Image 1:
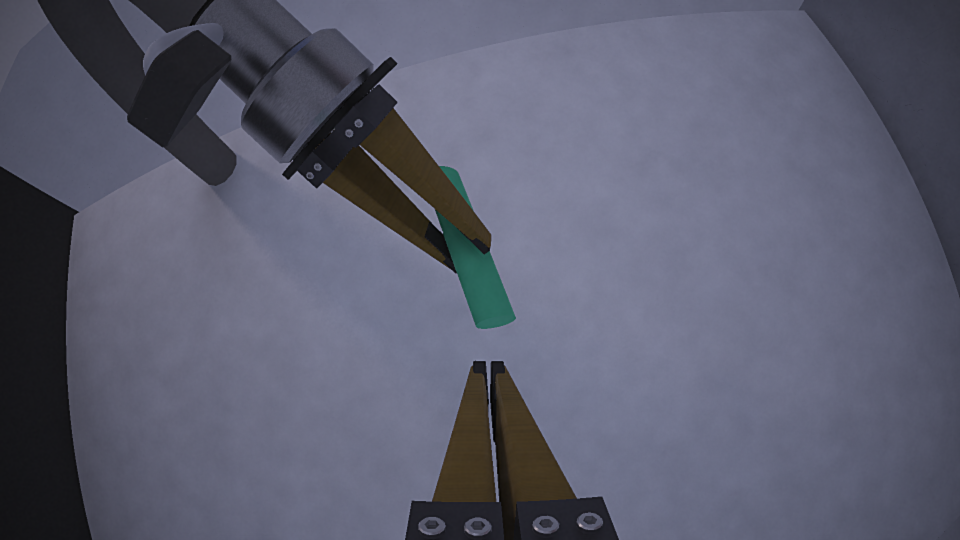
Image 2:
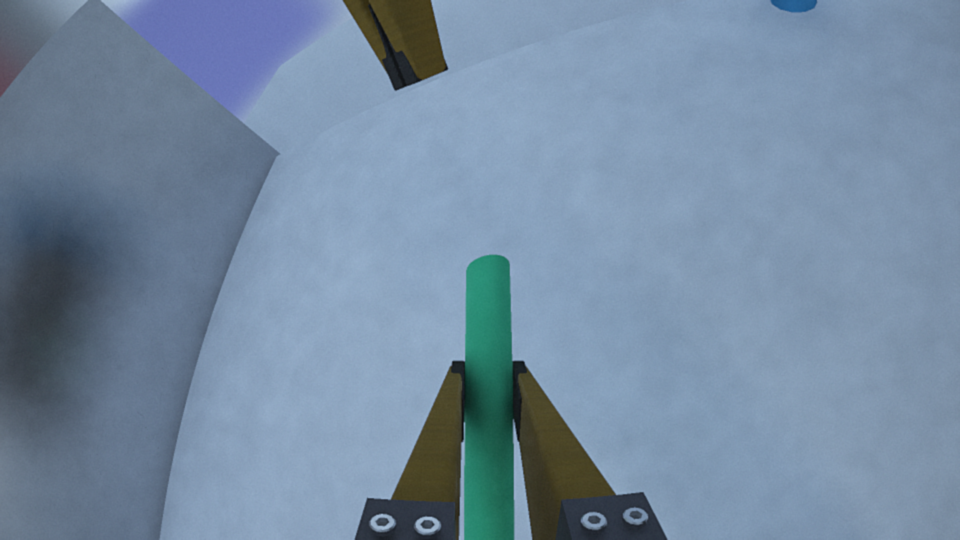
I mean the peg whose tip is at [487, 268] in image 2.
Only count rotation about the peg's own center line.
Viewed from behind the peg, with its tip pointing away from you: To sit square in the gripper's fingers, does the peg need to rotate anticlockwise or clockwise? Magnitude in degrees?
Anticlockwise, 13°

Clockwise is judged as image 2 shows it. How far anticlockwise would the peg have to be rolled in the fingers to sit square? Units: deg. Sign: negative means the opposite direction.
13

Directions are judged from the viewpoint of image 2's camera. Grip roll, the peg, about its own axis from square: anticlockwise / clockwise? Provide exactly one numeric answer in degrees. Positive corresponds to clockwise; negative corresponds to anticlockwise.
13
